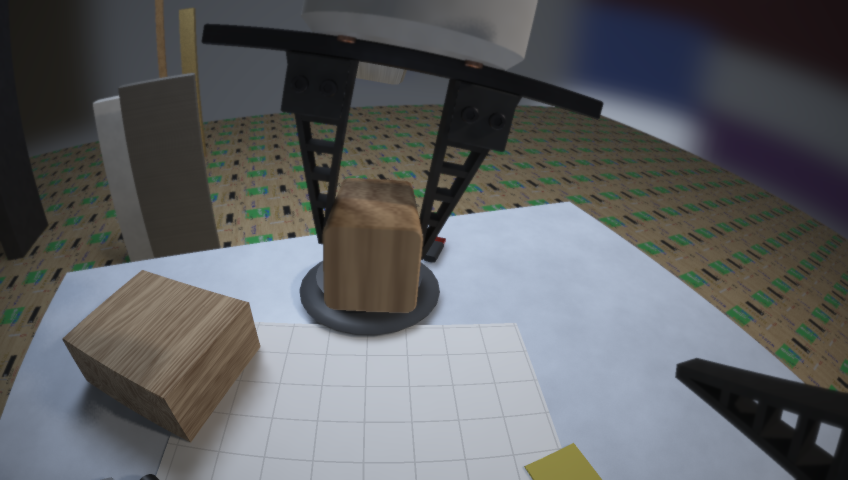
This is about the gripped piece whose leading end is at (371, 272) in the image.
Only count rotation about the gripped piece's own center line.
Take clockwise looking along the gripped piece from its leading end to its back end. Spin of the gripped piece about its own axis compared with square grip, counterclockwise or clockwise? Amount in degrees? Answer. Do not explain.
6.8° counterclockwise

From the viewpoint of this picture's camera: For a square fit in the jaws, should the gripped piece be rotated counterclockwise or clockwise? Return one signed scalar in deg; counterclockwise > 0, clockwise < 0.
-6.8

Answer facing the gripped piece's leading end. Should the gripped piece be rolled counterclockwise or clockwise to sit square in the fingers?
Clockwise
